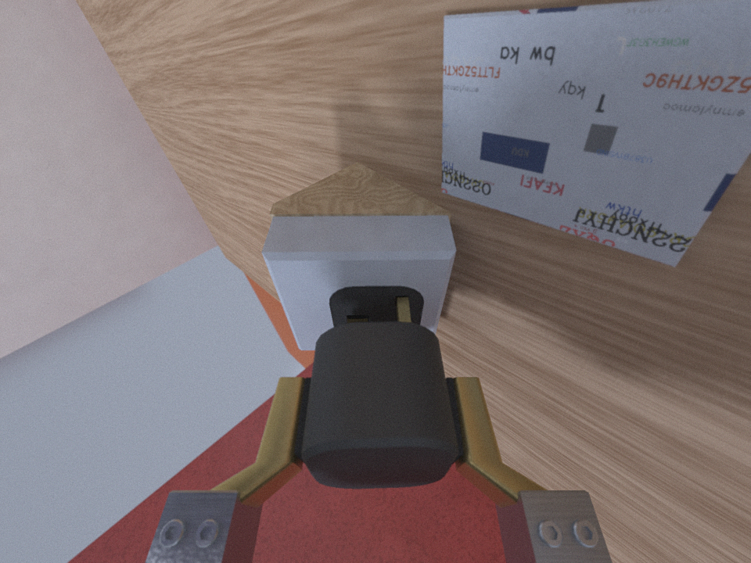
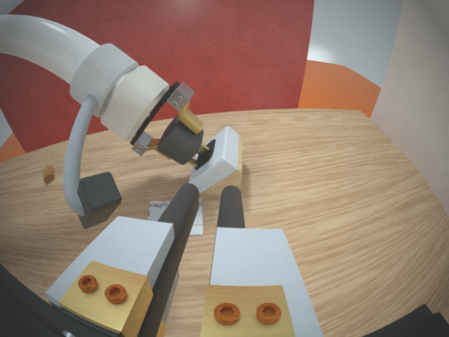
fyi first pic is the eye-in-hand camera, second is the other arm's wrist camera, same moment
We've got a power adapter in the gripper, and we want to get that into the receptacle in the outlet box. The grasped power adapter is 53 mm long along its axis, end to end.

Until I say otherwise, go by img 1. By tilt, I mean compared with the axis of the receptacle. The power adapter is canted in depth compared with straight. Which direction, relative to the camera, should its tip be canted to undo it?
Toward the camera

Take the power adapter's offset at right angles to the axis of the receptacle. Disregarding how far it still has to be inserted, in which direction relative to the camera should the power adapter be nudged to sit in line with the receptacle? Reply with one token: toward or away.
away

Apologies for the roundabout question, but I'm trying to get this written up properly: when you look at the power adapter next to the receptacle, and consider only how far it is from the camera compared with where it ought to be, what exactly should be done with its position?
Move it farther from the camera
